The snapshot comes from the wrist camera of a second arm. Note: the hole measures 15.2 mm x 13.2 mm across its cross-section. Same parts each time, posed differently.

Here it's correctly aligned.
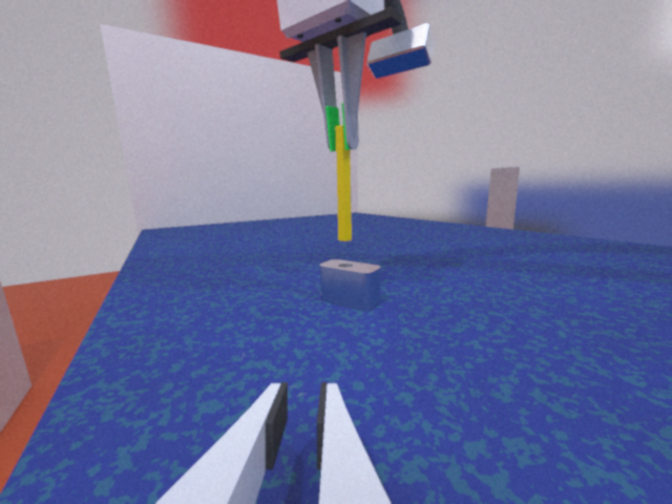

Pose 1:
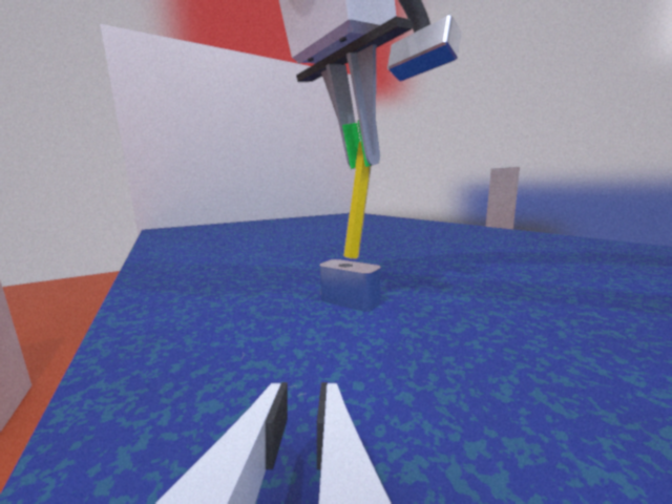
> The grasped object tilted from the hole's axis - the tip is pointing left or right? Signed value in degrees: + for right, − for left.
-8.6
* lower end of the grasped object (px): (351, 257)
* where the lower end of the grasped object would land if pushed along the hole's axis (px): (351, 268)
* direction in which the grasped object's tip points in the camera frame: [-0.13, 0.98, 0.18]

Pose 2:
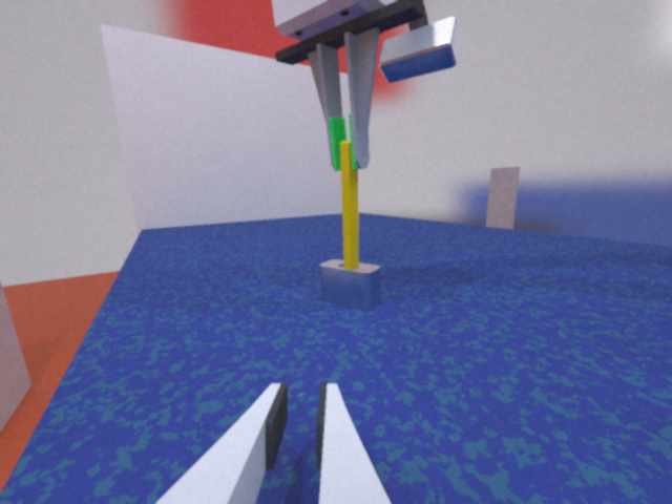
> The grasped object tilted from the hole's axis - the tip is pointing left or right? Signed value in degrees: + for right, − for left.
+0.4
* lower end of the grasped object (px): (351, 267)
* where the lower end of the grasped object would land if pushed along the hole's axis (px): (351, 275)
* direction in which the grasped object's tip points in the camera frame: [0.04, 0.92, 0.38]

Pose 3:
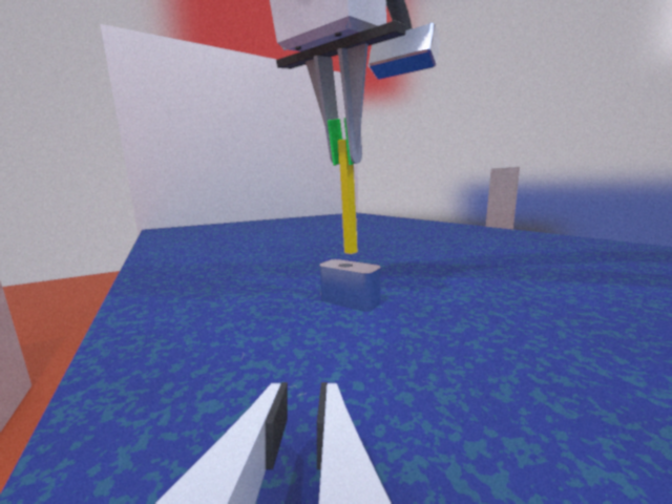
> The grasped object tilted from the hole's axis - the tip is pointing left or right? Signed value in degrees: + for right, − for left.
+1.9
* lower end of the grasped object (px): (351, 252)
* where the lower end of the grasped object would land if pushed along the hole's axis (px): (351, 265)
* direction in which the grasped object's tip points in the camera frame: [0.06, 0.95, 0.32]
